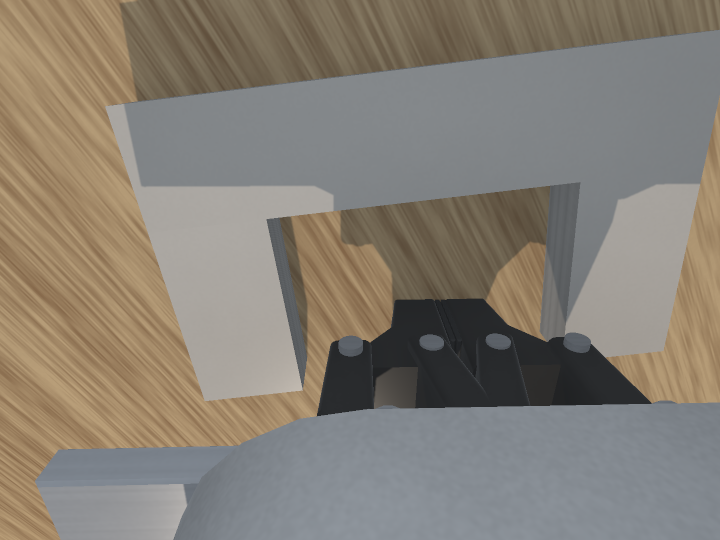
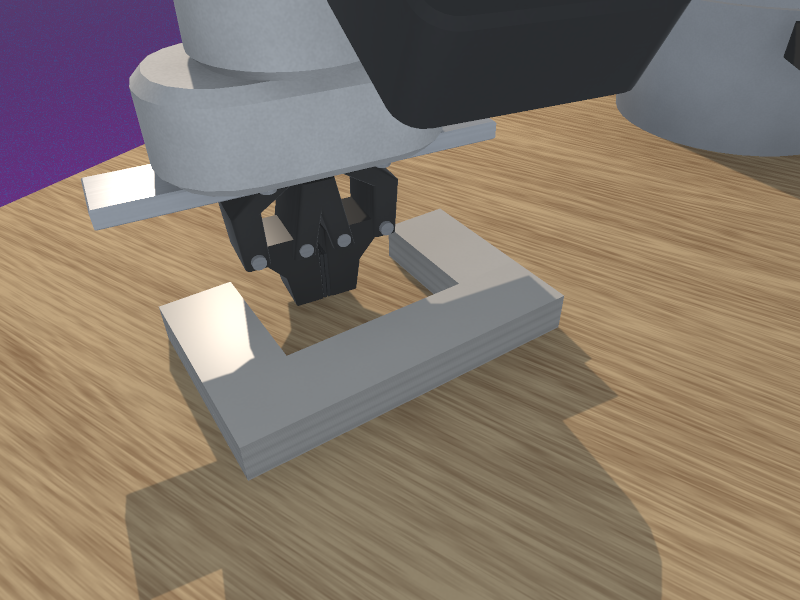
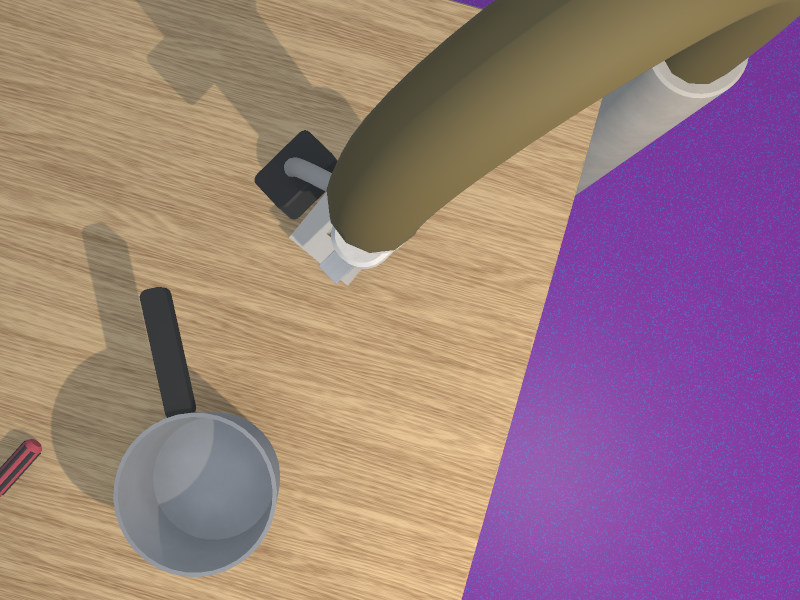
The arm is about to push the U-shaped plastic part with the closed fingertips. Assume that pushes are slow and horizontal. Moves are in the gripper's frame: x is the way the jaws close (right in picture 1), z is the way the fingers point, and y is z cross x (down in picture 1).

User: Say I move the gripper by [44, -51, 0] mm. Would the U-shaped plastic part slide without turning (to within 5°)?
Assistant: No.

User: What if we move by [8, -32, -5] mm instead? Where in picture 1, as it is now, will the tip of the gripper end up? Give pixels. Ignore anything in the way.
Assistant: [491, 207]

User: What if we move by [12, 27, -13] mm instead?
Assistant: [486, 451]
